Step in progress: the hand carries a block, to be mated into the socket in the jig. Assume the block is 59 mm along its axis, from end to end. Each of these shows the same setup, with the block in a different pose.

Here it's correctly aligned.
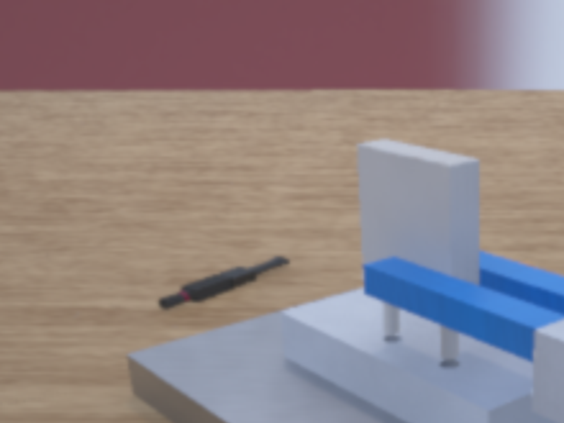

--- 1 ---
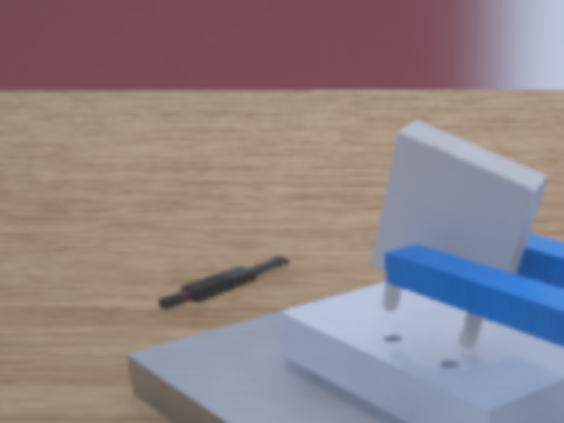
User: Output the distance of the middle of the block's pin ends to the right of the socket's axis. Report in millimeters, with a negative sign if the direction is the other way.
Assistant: 2.3

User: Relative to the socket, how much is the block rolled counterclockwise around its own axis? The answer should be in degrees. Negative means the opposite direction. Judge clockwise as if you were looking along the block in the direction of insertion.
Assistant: 24.1

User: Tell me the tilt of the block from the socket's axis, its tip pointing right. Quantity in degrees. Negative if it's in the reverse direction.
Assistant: -12.8
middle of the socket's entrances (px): [420, 351]
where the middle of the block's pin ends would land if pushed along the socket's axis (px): [427, 348]

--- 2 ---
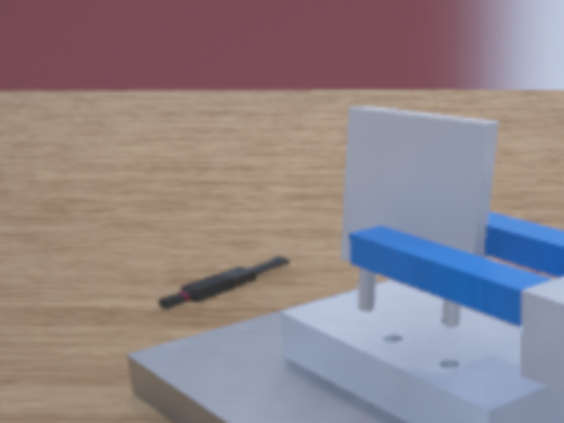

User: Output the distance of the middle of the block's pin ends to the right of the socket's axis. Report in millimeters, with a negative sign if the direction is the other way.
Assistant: -3.7

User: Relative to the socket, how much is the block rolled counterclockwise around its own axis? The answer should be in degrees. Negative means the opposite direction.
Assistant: 28.8

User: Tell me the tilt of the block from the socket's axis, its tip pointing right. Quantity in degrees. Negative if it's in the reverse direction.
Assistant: -5.9
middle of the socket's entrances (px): [420, 351]
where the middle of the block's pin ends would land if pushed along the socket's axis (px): [408, 355]
